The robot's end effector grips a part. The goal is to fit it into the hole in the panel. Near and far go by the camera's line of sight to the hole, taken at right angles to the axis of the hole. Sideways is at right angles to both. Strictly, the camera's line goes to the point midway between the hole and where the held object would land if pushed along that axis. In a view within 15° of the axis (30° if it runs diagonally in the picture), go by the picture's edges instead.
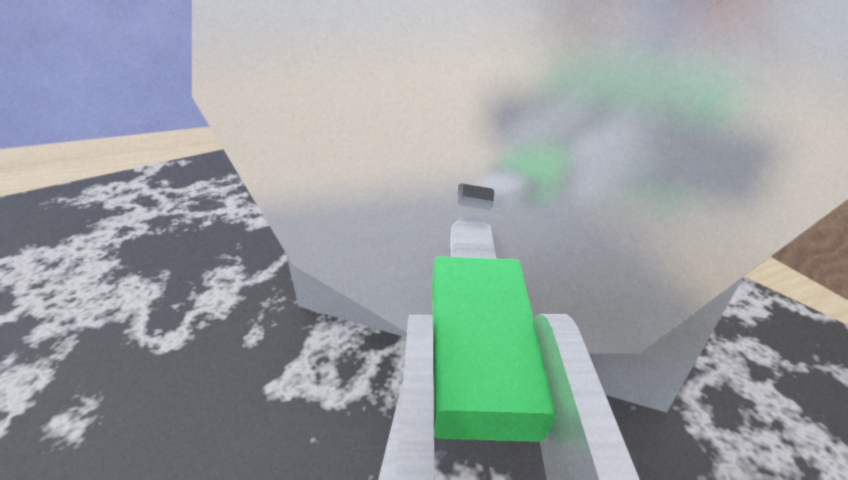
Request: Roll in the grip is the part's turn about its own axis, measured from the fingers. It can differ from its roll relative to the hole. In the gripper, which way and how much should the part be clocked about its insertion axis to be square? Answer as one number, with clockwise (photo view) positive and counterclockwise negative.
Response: -4°
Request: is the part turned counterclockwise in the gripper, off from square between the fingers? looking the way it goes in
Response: no
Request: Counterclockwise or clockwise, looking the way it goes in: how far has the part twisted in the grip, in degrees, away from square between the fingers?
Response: clockwise, 4 degrees
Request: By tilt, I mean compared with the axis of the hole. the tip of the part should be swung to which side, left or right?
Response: right
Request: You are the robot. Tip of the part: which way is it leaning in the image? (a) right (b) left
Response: b
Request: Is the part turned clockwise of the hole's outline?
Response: Yes.
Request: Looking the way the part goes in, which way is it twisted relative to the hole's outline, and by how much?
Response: Clockwise, 4°
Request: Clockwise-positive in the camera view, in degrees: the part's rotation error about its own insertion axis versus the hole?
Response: 4°
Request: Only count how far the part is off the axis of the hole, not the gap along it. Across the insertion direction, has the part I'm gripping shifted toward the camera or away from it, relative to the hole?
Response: It has shifted away from the camera.
